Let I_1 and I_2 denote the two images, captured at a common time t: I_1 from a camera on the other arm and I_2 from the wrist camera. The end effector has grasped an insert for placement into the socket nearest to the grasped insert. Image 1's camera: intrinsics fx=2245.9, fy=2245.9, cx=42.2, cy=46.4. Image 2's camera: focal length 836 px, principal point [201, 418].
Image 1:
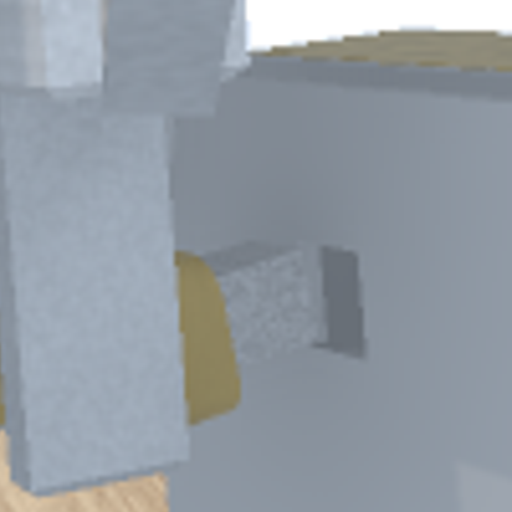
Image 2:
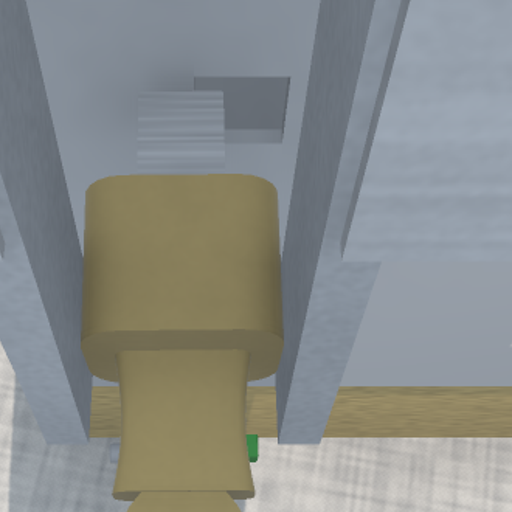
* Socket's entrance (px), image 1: [332, 299]
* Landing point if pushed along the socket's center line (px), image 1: [296, 286]
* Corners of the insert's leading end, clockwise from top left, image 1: [254, 238], [302, 248], [320, 339], [271, 326]
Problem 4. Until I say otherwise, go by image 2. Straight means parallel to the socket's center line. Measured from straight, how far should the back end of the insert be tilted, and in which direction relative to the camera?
7°, toward the camera
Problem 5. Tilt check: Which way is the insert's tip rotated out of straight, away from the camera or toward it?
The tip is rotated 7° toward the camera.
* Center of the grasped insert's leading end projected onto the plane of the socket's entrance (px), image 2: [181, 109]
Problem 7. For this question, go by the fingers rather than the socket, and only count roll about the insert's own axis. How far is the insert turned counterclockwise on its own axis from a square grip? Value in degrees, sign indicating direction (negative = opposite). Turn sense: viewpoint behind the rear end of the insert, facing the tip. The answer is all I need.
0
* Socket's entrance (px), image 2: [240, 111]
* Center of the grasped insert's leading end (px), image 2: [181, 116]
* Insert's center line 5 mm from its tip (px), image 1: [234, 305]
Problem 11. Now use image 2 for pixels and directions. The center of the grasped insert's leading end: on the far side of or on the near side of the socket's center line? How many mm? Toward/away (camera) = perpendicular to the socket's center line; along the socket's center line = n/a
Near side, 0.5 mm
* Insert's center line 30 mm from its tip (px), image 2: [183, 429]
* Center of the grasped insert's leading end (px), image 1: [286, 288]
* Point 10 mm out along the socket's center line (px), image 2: [242, 199]
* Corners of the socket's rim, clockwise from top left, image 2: [194, 76], [290, 76], [282, 143], [194, 143]
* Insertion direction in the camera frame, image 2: [0.00, -0.92, 0.39]
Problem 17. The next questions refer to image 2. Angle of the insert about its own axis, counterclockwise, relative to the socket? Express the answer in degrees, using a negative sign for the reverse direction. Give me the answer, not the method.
0
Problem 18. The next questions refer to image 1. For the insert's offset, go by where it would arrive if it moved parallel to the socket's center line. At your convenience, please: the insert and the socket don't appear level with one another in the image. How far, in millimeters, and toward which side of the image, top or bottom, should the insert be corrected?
Toward the bottom, 1.6 mm
